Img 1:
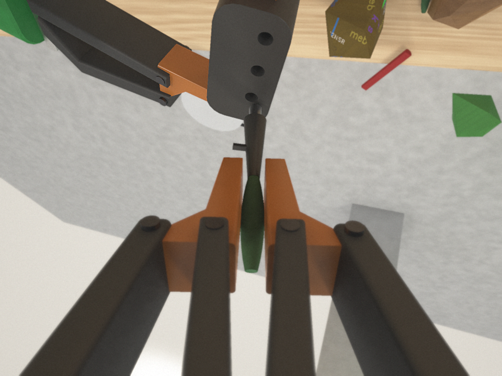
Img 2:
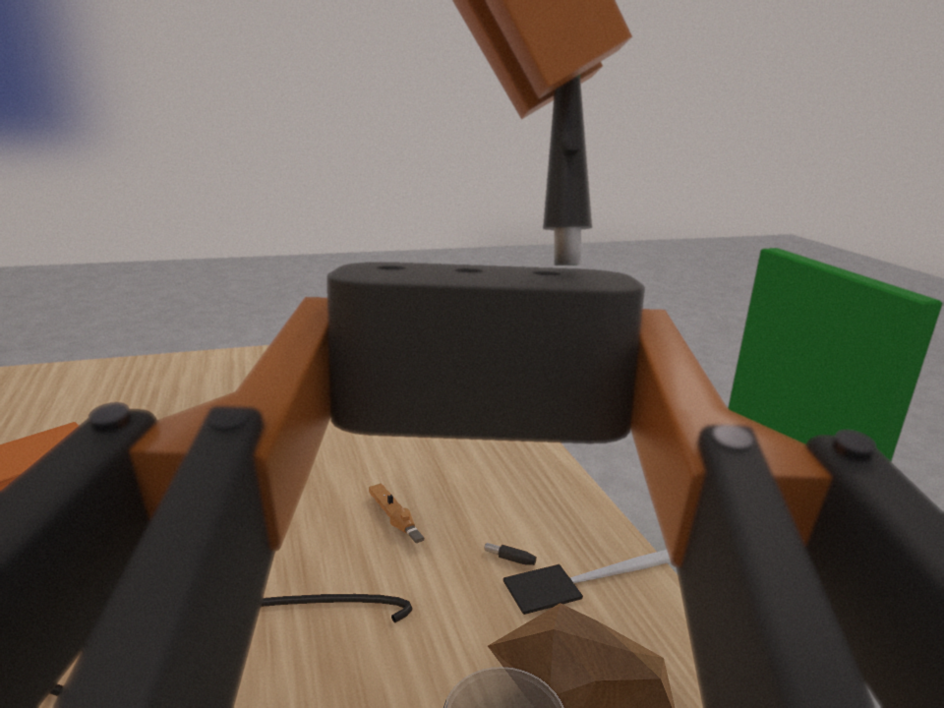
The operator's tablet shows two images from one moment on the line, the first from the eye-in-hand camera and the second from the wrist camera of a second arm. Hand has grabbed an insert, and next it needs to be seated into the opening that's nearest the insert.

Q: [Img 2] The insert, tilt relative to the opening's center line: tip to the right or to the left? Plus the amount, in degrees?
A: 3.7 deg right
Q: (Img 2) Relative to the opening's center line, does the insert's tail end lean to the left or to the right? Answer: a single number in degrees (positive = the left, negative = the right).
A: 3.7
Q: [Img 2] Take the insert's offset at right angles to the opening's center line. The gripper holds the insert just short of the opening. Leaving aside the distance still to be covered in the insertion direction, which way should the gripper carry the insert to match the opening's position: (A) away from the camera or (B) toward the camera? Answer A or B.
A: B
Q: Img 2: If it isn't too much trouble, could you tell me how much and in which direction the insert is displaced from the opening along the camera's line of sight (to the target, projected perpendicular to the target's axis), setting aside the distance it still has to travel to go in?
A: 3 mm away from the camera
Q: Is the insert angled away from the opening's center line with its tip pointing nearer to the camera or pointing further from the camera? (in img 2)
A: Nearer
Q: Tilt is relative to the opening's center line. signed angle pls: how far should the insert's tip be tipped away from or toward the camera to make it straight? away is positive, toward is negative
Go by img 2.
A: +9.0°
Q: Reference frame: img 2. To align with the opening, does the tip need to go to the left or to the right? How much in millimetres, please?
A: 4 mm left
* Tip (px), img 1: (255, 107)
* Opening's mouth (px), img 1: (251, 97)
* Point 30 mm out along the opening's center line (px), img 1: (234, 162)
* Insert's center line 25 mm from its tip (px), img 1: (254, 160)
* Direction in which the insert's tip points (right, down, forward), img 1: [0.02, -0.88, 0.48]
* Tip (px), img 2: (567, 265)
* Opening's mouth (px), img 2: (546, 273)
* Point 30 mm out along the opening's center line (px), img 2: (557, 93)
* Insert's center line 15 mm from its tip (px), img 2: (567, 180)
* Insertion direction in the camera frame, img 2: [-0.03, 0.96, 0.27]
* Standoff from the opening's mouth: 1 mm
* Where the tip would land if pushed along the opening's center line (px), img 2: (566, 272)
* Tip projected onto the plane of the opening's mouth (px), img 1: (256, 105)
